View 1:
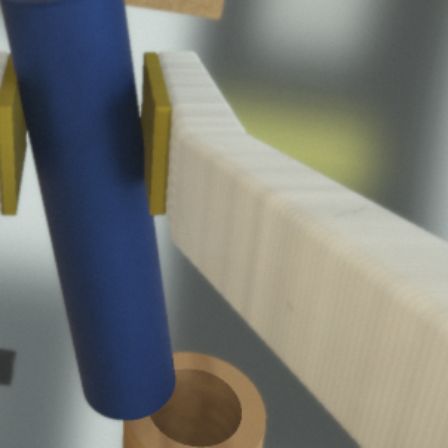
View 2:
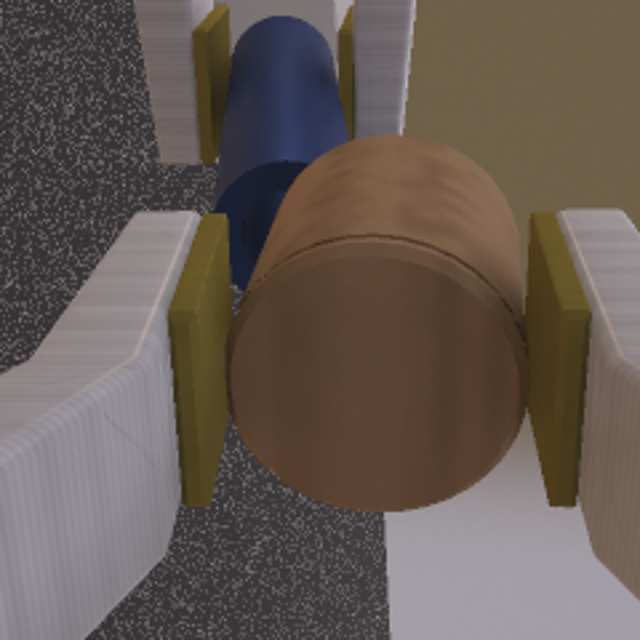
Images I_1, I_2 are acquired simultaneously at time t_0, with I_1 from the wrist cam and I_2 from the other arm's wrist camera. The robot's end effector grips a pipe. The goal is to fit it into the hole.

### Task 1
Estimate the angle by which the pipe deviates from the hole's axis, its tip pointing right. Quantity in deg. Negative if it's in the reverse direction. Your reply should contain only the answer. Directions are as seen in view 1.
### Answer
+9
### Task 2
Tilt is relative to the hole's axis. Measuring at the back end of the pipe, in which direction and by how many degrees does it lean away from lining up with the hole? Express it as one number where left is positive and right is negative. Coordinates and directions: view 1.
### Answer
+9°
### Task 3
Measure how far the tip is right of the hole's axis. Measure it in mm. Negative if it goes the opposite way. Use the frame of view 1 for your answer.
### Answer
-10.1
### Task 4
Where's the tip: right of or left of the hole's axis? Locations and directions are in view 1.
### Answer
Left
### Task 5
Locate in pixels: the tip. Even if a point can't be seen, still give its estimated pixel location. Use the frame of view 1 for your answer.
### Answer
[128, 380]
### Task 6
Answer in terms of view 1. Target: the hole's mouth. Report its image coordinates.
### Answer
[194, 405]
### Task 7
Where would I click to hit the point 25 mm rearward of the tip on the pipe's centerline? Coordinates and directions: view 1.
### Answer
[105, 248]
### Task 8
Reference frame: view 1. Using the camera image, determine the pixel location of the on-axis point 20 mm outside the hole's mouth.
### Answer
[203, 304]
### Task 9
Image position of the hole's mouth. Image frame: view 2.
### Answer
[394, 252]
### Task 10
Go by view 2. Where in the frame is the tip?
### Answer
[288, 233]
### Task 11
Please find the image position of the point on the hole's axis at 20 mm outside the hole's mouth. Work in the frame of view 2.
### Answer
[407, 176]
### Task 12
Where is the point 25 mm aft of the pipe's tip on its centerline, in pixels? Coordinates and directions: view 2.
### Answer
[285, 149]
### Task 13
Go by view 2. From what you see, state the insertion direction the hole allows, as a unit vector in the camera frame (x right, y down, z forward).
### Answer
[-0.09, 0.41, -0.91]
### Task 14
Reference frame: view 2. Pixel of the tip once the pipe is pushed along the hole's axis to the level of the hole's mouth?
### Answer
[280, 254]
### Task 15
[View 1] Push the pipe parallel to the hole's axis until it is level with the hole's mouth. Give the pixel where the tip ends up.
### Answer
[127, 403]
